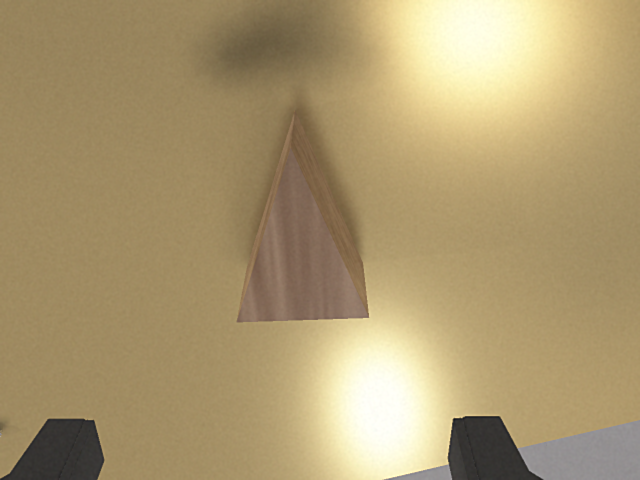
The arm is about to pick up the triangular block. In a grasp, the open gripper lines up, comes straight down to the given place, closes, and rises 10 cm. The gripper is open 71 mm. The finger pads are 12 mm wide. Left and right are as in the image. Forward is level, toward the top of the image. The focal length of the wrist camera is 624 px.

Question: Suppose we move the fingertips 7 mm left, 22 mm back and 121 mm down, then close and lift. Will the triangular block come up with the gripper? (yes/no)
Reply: yes

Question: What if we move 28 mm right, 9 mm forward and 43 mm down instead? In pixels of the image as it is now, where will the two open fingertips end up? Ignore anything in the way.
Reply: (254, 282) and (532, 280)

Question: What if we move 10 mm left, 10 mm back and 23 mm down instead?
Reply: (94, 394) and (385, 392)

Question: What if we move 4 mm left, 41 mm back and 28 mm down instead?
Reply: (142, 467) and (400, 466)

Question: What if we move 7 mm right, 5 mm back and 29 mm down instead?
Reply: (167, 361) and (454, 359)
